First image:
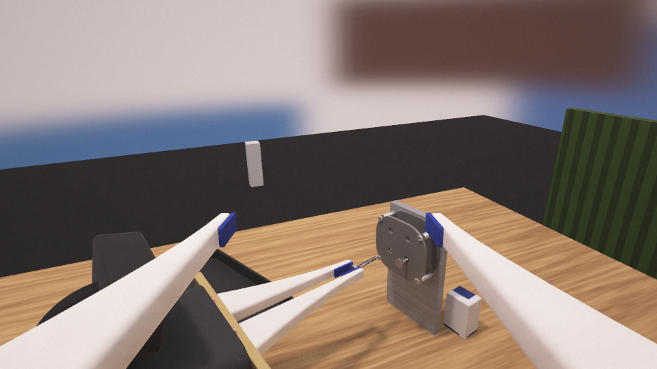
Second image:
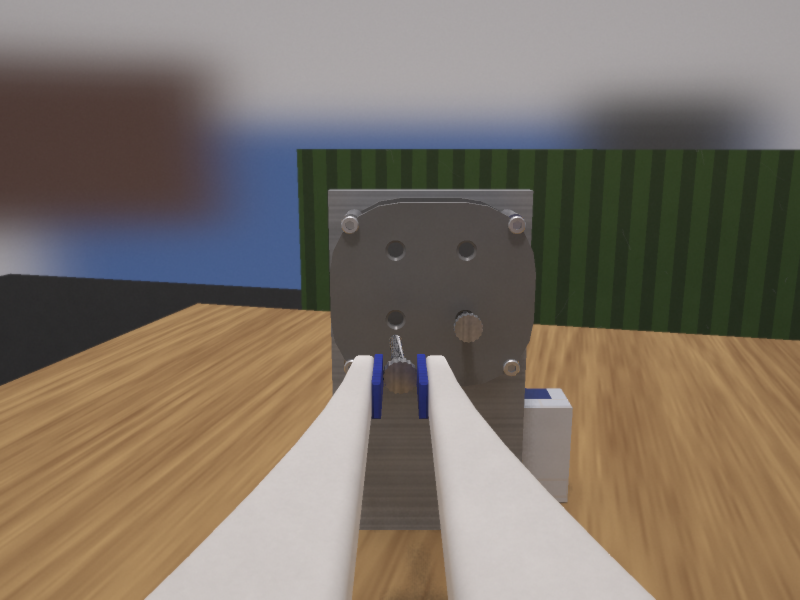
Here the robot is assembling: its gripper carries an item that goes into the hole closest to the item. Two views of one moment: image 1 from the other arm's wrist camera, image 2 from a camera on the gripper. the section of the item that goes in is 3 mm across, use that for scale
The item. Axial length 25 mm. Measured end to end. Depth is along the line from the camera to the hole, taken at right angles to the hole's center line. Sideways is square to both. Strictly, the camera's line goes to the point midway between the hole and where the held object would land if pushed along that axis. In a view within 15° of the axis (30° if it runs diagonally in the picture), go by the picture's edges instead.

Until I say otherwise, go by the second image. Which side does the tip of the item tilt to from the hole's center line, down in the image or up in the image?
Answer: up
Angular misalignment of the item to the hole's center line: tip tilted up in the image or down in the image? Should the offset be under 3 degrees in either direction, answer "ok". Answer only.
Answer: ok
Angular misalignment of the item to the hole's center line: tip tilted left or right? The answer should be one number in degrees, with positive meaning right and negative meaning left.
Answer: -3
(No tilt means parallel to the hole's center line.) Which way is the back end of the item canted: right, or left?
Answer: It's canted right.
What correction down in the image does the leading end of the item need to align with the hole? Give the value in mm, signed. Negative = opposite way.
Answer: -1
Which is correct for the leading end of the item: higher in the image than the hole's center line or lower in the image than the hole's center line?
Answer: lower
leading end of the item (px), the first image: (375, 257)
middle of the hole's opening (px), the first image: (389, 250)
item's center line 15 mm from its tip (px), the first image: (362, 265)
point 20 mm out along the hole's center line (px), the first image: (371, 258)
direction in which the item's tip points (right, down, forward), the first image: [0.77, -0.27, 0.57]
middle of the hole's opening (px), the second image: (395, 319)
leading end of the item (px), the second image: (395, 340)
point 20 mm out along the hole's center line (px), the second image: (395, 341)
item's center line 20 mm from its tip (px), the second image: (399, 369)
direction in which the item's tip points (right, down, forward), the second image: [-0.05, -0.25, 0.97]
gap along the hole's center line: 16 mm
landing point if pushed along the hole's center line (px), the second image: (395, 323)
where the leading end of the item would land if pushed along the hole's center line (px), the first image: (389, 251)
